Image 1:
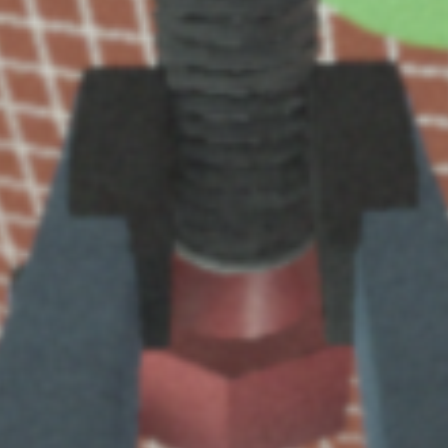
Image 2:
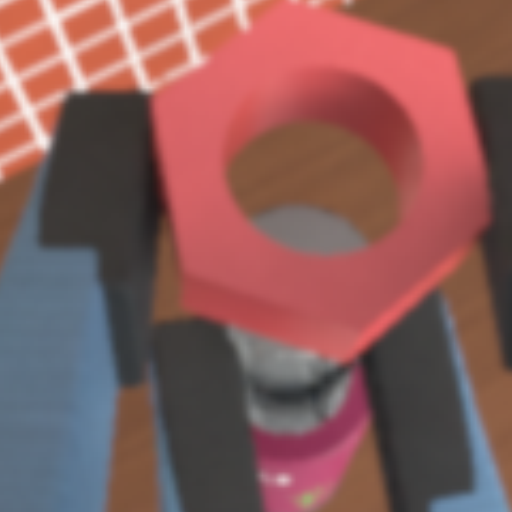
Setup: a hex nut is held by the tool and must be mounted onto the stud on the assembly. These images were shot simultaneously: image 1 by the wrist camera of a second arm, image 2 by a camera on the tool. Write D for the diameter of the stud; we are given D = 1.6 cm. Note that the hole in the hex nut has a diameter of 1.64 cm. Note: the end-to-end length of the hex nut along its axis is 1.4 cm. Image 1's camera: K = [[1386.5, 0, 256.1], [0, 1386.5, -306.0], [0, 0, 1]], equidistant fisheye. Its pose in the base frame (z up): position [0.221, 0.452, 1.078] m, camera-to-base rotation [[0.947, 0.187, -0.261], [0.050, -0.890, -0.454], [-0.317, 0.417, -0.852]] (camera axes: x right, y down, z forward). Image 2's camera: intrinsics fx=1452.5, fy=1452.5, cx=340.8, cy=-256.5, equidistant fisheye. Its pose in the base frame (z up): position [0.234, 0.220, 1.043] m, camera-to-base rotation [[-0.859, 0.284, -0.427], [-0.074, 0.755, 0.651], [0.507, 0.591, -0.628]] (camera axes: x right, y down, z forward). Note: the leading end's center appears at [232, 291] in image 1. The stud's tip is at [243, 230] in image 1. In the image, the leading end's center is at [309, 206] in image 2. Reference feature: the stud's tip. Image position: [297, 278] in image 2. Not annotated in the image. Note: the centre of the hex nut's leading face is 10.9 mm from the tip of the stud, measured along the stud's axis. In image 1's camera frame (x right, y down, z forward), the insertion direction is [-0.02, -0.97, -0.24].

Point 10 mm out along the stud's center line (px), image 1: [245, 306]
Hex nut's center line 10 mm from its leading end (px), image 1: [230, 360]
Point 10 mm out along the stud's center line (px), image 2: [300, 251]
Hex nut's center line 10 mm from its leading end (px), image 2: [319, 172]
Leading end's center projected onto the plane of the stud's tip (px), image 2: [305, 238]
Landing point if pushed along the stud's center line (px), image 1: [229, 209]
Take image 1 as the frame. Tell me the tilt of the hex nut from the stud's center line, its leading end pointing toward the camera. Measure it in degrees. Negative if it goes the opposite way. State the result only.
-1
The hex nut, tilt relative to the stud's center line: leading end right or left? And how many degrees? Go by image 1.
Right, 3°
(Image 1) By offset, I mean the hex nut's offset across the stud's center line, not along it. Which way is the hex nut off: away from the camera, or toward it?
away
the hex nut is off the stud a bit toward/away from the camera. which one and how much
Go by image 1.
away, 3.8 mm
